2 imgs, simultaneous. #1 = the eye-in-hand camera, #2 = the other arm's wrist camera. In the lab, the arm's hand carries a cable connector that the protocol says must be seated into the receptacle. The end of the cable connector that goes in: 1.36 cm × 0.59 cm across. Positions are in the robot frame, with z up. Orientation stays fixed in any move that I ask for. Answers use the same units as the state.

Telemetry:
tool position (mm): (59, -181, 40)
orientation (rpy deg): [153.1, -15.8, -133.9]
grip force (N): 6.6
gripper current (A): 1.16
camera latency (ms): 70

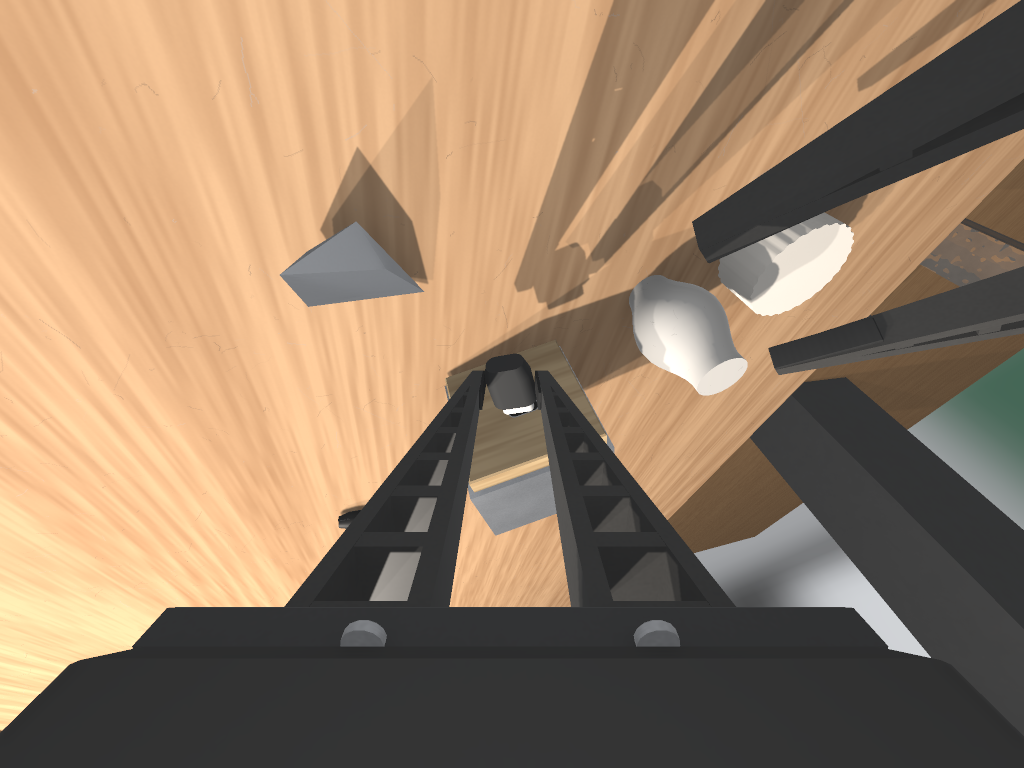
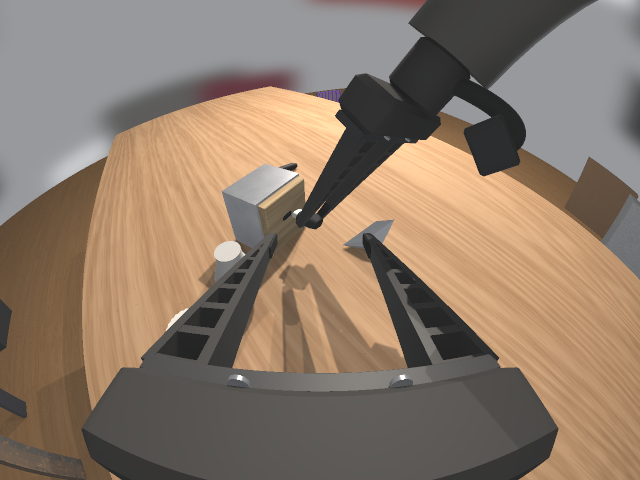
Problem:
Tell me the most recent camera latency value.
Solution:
70 ms
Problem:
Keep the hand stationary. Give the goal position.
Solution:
(59, -181, 40)
